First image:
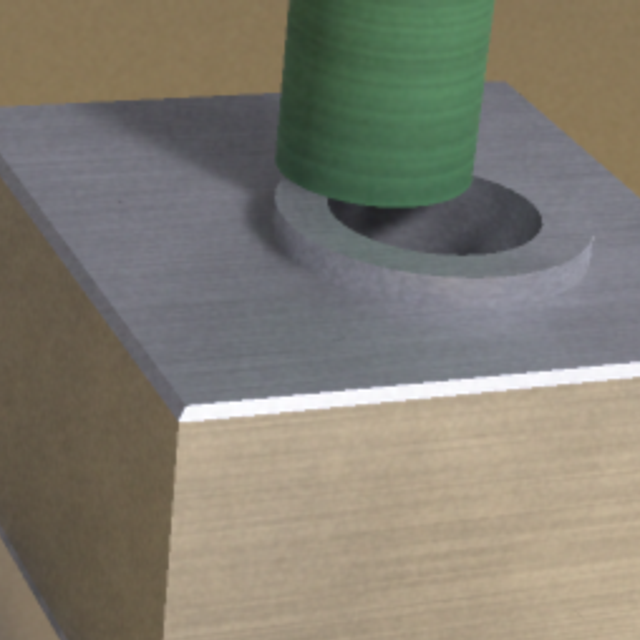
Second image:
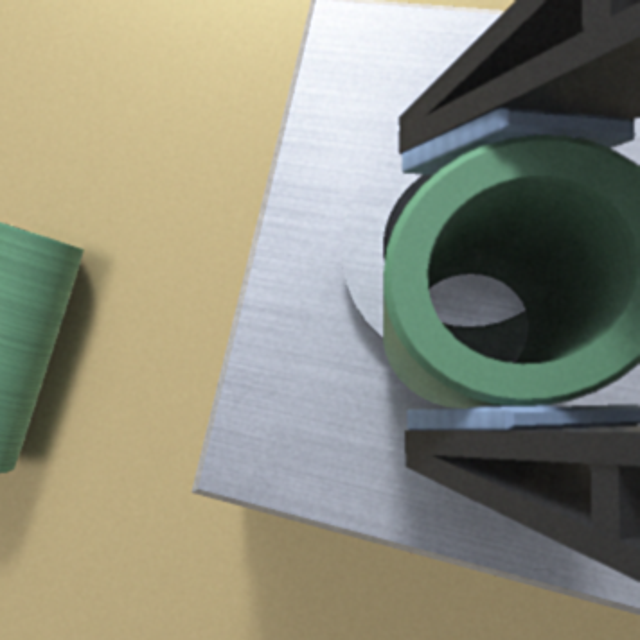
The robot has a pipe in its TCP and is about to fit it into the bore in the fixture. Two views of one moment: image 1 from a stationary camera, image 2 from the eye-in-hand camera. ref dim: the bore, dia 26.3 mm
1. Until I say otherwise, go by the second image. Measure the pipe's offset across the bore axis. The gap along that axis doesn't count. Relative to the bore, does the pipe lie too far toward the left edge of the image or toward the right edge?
It lies too far toward the left edge.

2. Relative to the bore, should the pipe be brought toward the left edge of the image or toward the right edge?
It should be brought toward the right edge.

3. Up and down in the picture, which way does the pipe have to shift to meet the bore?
Up

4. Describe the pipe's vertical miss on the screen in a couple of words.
Too far down

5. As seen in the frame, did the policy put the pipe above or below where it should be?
Below
